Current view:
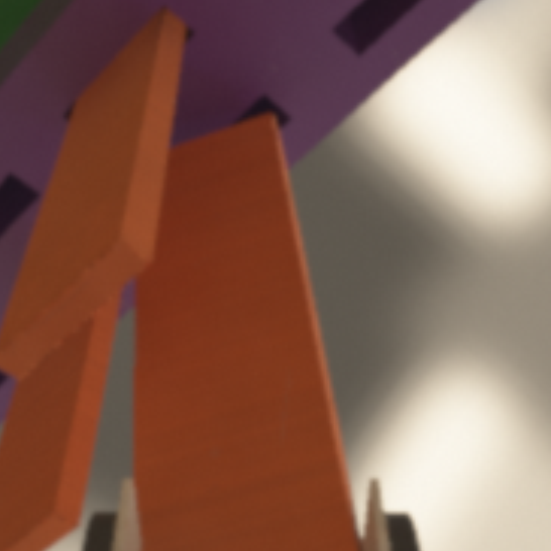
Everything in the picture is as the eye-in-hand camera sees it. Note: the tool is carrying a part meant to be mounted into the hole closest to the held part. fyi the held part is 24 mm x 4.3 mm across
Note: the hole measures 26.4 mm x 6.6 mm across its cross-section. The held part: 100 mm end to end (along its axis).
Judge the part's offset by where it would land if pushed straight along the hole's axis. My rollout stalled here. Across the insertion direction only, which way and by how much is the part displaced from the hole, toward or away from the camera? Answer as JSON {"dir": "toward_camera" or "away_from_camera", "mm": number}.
{"dir": "toward_camera", "mm": 3.7}
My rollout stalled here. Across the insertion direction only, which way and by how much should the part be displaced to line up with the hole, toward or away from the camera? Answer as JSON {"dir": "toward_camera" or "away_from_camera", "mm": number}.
{"dir": "away_from_camera", "mm": 3.7}
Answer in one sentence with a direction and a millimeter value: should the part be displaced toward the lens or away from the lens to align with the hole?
It should be displaced 3.7 mm away from the lens.
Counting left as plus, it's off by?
3.0 mm
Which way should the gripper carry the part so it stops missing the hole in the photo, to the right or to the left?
It should carry it to the right.
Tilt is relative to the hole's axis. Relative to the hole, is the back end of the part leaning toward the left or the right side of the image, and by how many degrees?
Toward the right side, 5 degrees
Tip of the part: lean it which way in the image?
Right
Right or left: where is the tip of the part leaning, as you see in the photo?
left
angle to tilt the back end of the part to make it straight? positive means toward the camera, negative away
+4°
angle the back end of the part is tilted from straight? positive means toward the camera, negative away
-4°
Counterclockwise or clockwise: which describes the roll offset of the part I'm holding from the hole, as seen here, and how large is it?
Clockwise, 27°.
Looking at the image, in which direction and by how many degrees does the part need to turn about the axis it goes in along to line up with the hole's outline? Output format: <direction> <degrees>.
counterclockwise 27
